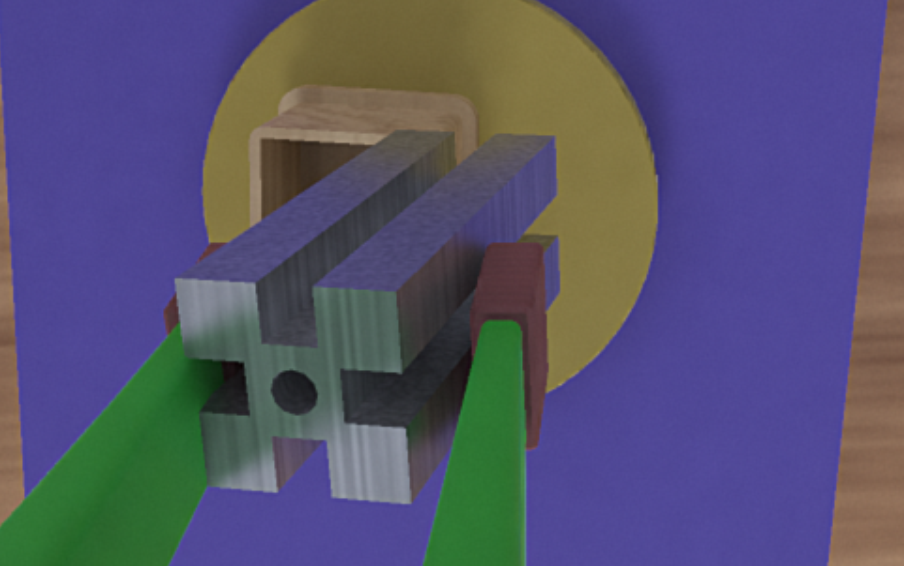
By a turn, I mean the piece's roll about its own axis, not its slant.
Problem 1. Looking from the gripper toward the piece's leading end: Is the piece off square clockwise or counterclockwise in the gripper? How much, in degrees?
0 degrees
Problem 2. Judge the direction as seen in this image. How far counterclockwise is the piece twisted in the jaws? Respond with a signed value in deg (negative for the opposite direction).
0
